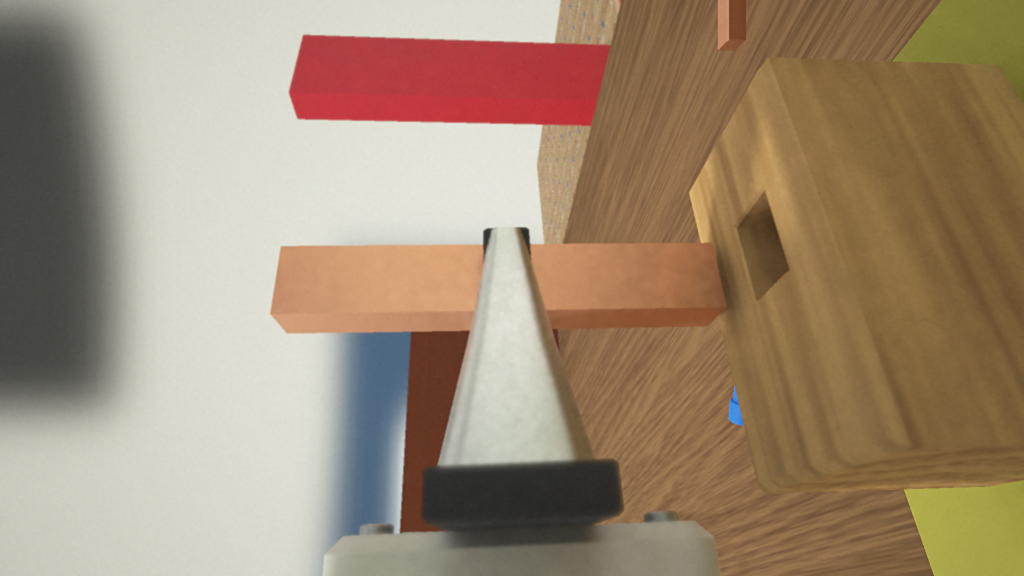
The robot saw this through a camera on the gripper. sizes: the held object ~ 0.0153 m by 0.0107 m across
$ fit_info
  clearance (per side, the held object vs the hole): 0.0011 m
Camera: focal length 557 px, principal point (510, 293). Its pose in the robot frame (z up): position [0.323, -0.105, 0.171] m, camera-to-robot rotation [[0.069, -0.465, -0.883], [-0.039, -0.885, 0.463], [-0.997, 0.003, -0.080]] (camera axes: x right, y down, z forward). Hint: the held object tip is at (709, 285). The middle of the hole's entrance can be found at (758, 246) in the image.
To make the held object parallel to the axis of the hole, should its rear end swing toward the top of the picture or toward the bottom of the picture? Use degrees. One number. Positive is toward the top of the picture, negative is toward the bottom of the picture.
+1

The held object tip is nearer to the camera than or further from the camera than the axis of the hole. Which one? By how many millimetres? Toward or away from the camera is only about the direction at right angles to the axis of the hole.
15.0 mm further

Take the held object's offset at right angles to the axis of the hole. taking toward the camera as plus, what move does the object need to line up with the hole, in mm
+15.0 mm

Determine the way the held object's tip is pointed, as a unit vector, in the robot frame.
[0.02, 0.00, -1.00]

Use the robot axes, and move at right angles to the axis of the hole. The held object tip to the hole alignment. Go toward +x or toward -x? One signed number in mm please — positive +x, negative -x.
+17.0

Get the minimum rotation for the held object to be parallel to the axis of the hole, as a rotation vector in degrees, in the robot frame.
[0, 1, 0]

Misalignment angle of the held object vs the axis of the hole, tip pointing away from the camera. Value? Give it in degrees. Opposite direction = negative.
-1

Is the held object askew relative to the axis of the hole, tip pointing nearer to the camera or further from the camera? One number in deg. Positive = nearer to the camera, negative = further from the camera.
+1

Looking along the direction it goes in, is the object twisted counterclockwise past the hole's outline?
No.

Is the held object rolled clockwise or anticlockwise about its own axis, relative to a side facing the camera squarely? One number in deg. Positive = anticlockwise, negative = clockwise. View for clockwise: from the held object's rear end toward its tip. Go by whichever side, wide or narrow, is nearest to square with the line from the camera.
+26
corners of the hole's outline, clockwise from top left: (762, 189), (787, 268), (754, 301), (734, 227)
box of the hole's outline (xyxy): [734, 189, 787, 301]
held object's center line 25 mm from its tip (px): (597, 286)
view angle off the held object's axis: 67 degrees
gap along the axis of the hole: 2.8 mm
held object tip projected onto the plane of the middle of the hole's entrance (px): (722, 285)
